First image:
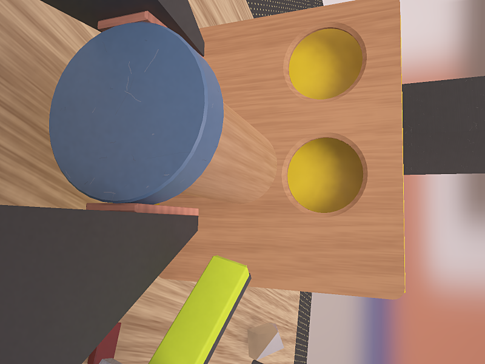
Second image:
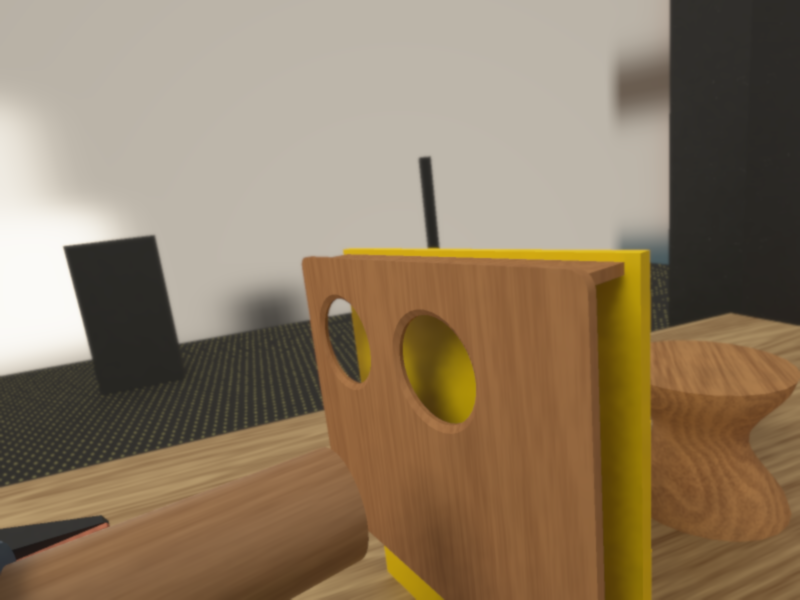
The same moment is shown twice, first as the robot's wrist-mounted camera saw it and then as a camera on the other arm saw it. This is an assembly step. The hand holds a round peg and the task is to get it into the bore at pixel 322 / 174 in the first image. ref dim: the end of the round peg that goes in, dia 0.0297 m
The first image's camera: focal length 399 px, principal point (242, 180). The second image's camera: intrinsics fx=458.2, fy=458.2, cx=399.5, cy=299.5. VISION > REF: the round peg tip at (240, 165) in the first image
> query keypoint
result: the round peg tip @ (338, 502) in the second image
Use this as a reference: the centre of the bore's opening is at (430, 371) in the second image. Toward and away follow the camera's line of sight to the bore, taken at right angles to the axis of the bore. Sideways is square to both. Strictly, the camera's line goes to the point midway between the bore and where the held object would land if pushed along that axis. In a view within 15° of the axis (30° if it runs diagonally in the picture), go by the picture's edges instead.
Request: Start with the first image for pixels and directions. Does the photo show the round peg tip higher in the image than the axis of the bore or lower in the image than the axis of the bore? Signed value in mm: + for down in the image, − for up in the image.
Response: 11.1

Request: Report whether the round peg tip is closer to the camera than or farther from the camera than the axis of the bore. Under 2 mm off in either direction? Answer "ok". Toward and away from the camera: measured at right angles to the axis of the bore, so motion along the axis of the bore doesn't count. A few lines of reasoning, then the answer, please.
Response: The first image: leading end at (240, 165), bore at (322, 174)
The second image: leading end at (338, 502), bore at (430, 371)
Let g be the gap along the axis, d the offset away from the first image's camera, and s the offset downward in the first image
s ≈ 11.1 mm
In the first image it looks 28.5 mm out along the axis: 0.22 g + 0.97 d - 0.13 s = 28.5
In the second image it looks 35.6 mm out along the axis: 0.81 g + 0.45 d - 0.37 s = 35.6
Solving: g = 36.5 mm, d = 22.6 mm
Answer: farther

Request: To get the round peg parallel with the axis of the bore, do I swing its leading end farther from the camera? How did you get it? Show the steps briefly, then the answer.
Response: Leading end at (240, 165)
50 mm back along its center line: (179, 137)
If it were straight, that would be at (170, 140)
The difference has a component of 7.2 px closer to the camera
At about 3.11 px/mm, that's 7.2 / 3.11 = 2.3 mm
Its rear end leans asin(2.3 / 50) = 3° that way, so its leading end points farther from the camera
Answer: no

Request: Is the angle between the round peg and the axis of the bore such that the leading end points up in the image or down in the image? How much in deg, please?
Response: down, 2°
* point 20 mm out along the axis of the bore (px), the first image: (313, 168)
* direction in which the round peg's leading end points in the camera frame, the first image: [0.32, 0.12, 0.94]
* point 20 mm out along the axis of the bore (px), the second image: (376, 393)
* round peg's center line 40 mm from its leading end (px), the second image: (175, 577)
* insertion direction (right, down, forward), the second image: [0.79, -0.21, 0.57]
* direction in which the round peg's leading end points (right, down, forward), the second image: [0.81, -0.15, 0.57]
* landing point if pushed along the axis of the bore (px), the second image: (439, 448)
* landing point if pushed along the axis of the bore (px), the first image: (269, 176)

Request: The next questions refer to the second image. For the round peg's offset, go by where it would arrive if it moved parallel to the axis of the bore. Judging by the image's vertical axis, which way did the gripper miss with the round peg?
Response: Down

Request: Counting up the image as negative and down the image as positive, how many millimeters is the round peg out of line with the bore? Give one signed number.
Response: +21.8 mm
